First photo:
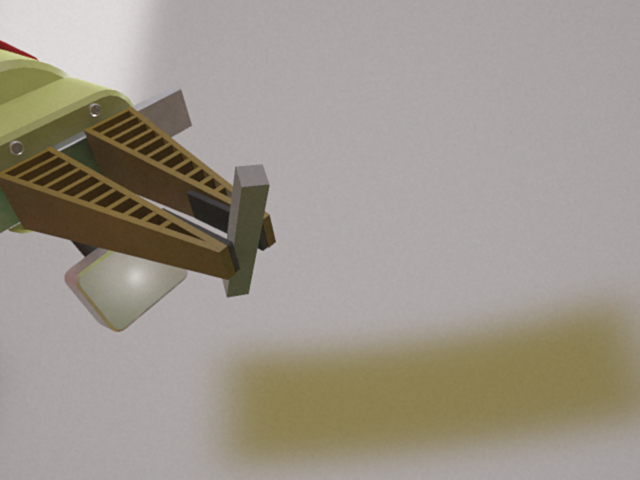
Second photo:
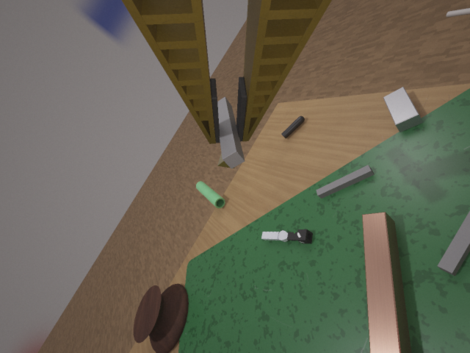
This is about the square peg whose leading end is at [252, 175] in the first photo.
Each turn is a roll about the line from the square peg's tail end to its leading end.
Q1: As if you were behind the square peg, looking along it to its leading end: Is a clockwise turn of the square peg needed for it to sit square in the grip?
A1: Yes
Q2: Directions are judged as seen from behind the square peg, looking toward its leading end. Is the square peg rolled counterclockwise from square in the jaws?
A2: Yes
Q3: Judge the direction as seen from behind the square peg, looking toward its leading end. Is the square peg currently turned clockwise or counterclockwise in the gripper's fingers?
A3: Counterclockwise
